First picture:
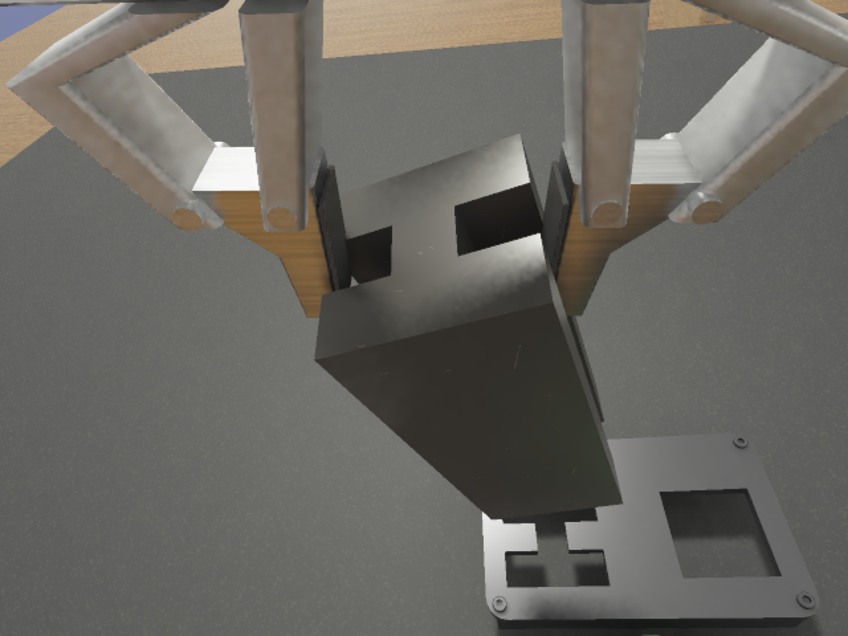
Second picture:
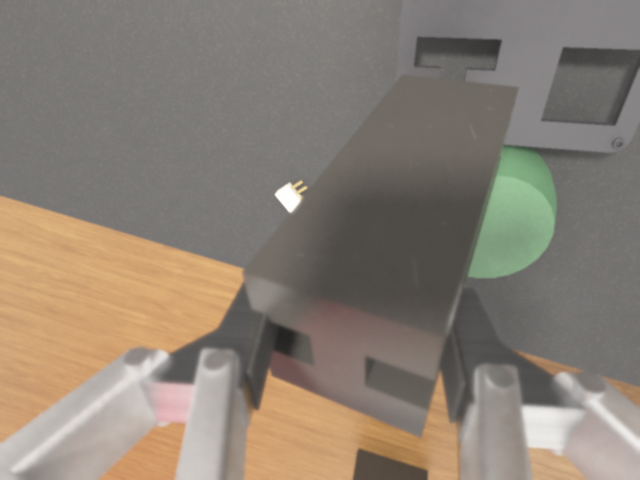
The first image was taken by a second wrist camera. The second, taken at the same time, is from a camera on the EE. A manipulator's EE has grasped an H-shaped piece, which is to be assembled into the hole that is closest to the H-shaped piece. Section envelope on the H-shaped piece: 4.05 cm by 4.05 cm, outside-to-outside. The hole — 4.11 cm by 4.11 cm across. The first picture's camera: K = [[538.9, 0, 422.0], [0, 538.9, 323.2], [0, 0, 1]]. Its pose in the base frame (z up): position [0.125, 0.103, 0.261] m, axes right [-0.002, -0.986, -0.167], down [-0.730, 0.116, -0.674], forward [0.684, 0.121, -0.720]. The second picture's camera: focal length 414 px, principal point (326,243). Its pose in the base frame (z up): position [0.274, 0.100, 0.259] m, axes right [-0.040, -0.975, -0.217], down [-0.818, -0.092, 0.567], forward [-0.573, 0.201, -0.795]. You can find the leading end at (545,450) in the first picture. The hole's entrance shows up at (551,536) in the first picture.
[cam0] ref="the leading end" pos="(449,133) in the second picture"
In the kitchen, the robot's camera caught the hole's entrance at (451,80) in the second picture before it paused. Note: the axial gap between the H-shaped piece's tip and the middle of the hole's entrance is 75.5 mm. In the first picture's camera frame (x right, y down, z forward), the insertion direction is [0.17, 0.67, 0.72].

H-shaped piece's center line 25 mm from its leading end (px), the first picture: (528,420)
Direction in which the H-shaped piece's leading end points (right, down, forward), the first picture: [0.38, 0.53, 0.76]
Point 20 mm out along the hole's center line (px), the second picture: (452,91)
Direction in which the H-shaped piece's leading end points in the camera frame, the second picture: [0.42, -0.64, 0.65]
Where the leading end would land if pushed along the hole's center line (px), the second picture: (446,82)
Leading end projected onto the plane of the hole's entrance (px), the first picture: (546,538)
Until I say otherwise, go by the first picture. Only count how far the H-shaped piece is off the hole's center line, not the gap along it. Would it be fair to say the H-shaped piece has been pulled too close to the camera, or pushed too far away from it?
pulled
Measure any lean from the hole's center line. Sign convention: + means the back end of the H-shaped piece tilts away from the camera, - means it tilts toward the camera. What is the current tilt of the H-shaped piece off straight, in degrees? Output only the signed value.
-9.7
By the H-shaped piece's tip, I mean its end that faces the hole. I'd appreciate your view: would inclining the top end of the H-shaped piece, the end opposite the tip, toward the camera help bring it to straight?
No
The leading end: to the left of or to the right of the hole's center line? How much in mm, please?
2 mm left
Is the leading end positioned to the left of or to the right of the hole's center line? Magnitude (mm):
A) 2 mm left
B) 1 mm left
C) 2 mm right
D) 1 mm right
A
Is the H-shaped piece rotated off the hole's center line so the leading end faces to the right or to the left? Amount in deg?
11.3° right
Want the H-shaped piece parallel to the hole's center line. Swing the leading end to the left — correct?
Yes
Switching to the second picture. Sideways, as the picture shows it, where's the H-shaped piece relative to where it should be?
Too far left
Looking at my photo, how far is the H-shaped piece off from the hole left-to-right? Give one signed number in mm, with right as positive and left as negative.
-2 mm
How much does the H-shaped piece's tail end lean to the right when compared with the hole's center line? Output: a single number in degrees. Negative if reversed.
-12.4
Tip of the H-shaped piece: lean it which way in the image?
Left
